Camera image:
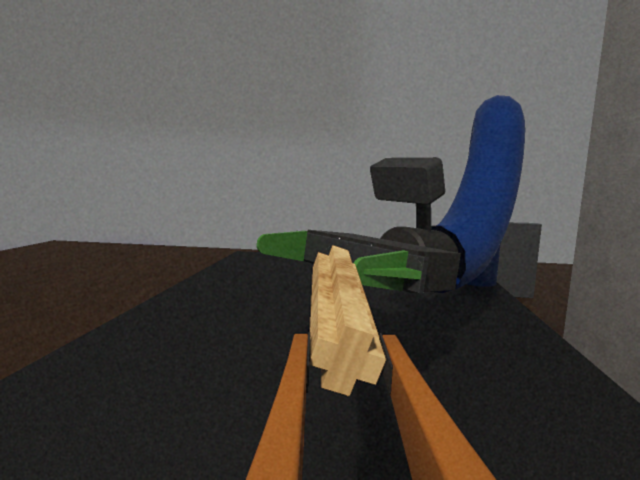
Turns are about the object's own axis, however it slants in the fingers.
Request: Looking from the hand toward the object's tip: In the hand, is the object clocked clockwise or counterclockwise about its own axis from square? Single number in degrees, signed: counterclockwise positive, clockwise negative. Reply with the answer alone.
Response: -18
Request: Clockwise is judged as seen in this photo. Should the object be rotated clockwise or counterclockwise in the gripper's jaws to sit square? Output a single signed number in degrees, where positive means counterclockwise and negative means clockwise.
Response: 18
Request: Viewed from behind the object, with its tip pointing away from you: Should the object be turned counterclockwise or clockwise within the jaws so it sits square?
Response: Counterclockwise
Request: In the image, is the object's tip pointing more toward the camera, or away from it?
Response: Away
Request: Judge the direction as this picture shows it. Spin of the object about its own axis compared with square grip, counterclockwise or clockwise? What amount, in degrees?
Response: Clockwise, 18 deg
